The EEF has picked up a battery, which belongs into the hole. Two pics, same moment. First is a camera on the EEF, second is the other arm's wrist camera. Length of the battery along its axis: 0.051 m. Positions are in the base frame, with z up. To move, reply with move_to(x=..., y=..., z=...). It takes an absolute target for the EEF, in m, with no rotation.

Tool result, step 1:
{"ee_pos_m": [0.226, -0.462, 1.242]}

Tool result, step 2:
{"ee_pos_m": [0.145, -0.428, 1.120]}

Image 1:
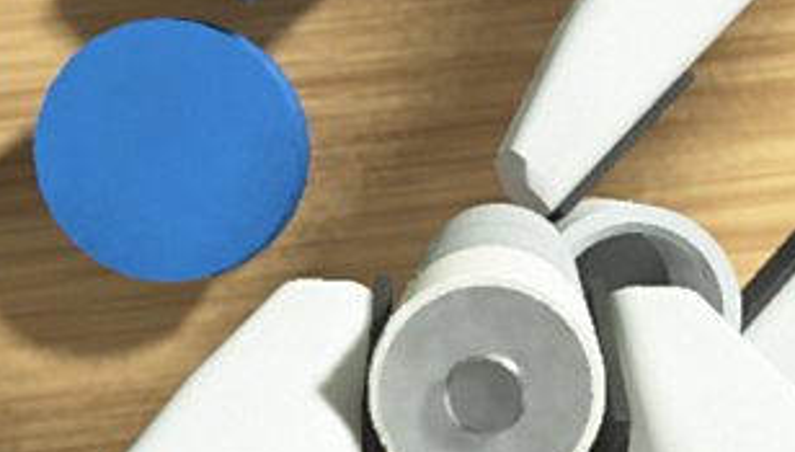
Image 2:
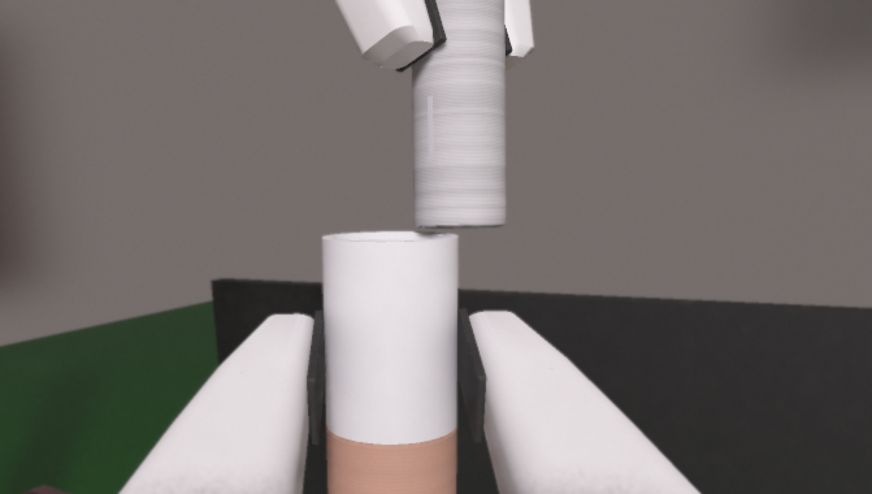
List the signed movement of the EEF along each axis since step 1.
[-0.081, 0.034, -0.122]

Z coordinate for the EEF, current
1.120
